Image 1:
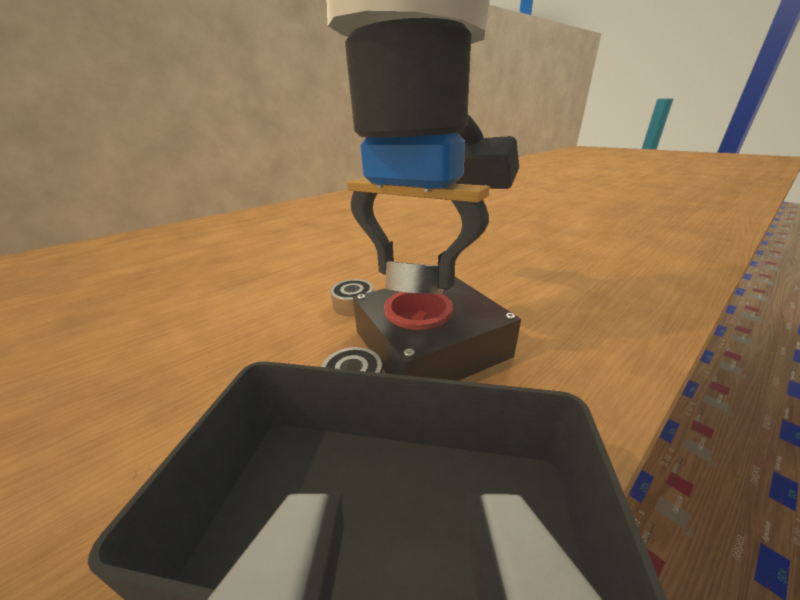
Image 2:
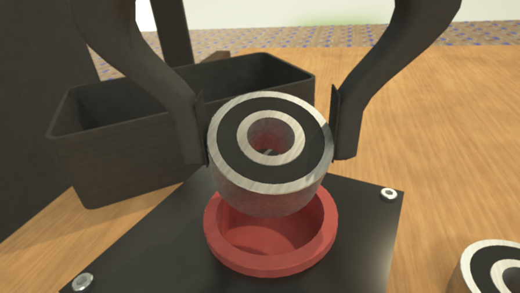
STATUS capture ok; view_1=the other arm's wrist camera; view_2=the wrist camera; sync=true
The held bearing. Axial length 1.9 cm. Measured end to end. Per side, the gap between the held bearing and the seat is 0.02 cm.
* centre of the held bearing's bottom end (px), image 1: [413, 290]
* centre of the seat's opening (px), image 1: [418, 304]
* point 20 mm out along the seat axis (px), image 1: [418, 281]
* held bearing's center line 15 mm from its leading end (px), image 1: [415, 268]
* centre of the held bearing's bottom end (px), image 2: [266, 165]
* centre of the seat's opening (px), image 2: [269, 209]
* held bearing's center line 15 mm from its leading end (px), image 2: [270, 142]
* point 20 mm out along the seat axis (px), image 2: [266, 167]
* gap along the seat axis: 15.9 mm
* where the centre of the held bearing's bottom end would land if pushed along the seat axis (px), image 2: [268, 197]
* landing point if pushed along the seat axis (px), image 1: [413, 308]
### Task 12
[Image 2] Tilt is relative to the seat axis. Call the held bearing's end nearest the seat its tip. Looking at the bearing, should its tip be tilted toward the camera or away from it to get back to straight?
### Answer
toward
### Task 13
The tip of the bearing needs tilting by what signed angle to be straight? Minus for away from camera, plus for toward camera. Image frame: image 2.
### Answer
+23°
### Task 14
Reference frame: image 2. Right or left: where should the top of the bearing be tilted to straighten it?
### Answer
left
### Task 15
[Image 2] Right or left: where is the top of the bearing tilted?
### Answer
right
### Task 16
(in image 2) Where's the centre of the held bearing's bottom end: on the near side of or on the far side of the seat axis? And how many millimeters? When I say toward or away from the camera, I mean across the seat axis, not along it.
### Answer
far side, 6.7 mm
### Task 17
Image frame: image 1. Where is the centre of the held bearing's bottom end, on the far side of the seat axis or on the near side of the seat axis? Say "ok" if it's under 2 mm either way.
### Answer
near side
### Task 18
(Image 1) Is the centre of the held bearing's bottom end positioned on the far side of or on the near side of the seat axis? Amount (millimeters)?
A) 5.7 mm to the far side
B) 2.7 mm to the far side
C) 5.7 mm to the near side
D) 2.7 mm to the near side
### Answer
C
